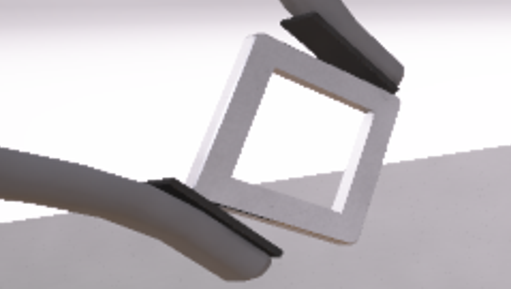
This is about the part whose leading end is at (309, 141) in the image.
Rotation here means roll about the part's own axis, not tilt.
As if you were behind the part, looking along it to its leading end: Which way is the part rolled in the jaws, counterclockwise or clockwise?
clockwise

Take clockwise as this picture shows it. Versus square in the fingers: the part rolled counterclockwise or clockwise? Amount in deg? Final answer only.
counterclockwise, 17°

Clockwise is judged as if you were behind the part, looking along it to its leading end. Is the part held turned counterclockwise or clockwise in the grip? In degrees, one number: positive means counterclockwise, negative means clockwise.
-17

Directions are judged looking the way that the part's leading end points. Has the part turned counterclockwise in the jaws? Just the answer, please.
no
